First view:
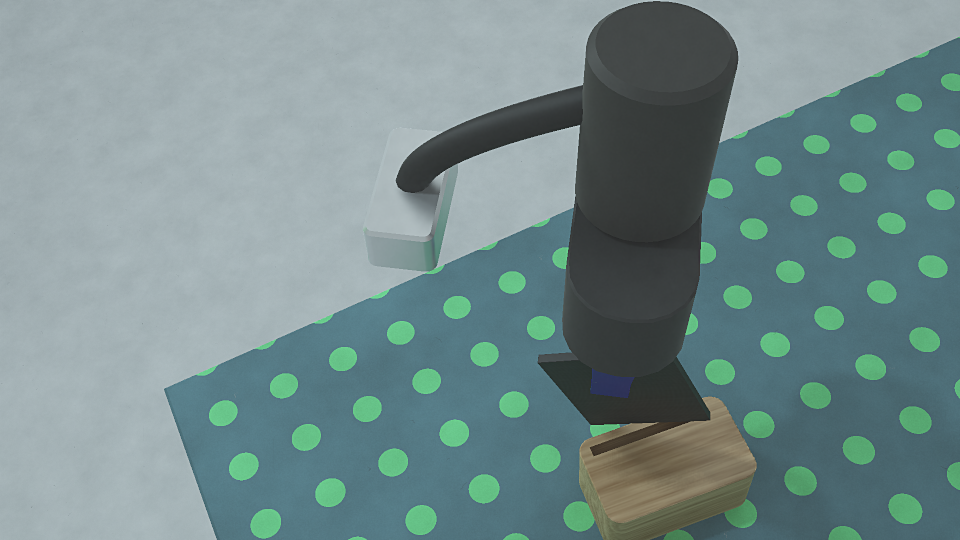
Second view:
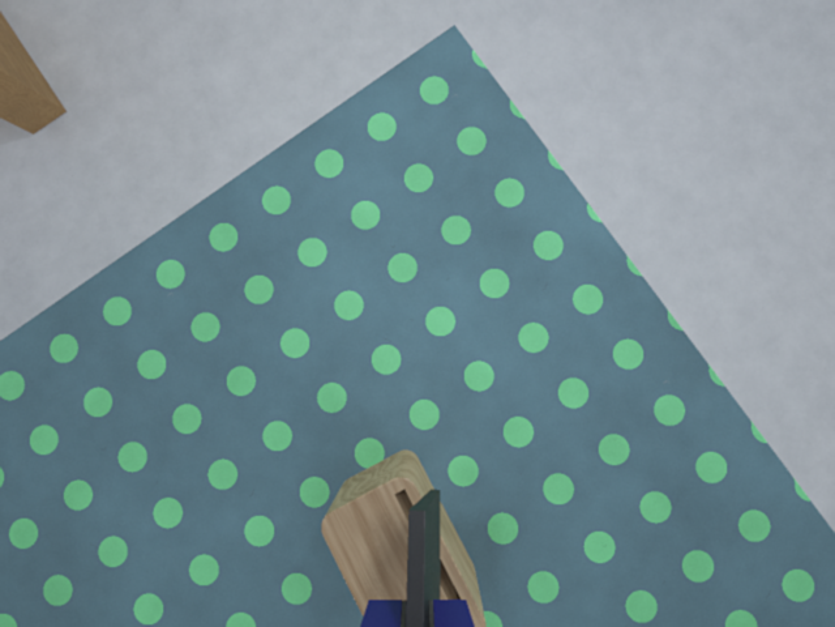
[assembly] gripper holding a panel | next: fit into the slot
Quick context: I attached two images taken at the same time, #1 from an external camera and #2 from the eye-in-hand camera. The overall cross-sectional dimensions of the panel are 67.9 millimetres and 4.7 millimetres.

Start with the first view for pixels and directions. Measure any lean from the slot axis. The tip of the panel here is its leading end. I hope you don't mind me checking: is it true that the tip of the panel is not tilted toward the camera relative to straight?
Yes
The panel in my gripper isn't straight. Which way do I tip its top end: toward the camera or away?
Away from the camera.
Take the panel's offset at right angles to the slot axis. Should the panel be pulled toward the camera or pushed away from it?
pulled
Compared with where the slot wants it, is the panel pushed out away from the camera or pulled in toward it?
Pushed out
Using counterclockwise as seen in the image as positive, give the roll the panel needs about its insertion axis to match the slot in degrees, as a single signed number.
28.0
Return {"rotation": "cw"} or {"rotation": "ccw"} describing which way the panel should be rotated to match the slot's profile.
{"rotation": "ccw"}
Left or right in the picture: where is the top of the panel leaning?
Left
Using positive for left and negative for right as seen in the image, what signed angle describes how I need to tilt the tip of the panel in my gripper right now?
19.0°
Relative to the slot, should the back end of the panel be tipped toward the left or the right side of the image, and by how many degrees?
Toward the right side, 19.0 degrees
